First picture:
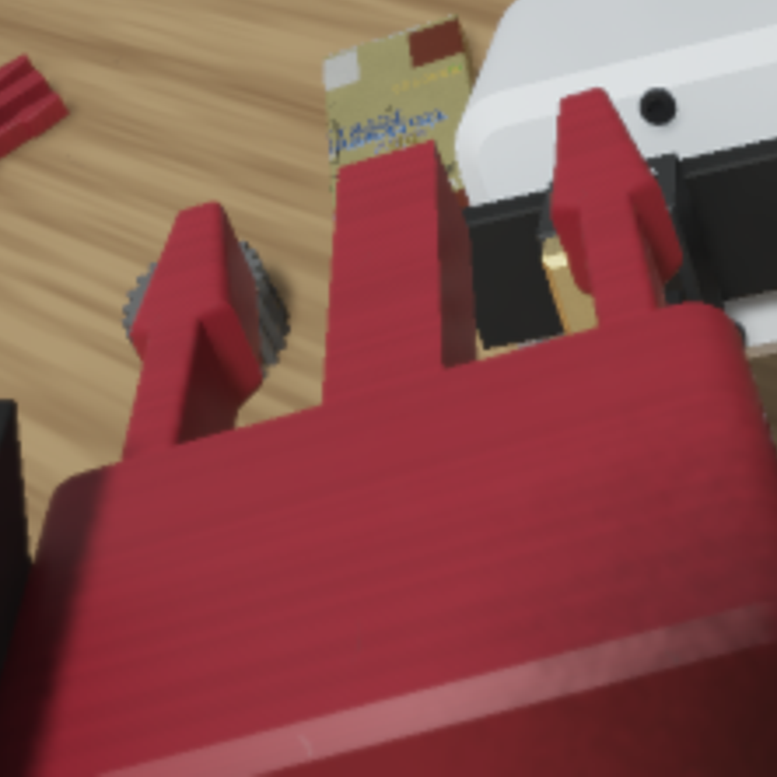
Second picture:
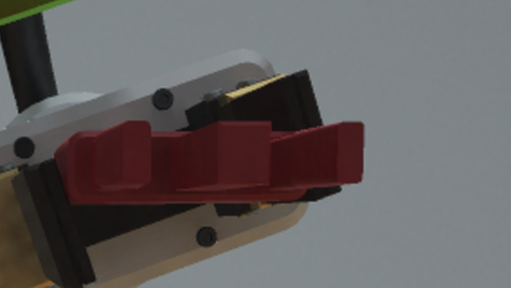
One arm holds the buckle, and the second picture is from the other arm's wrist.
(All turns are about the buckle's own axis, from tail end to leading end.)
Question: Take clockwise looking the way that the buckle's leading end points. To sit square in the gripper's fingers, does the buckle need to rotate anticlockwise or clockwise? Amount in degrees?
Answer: 19° clockwise
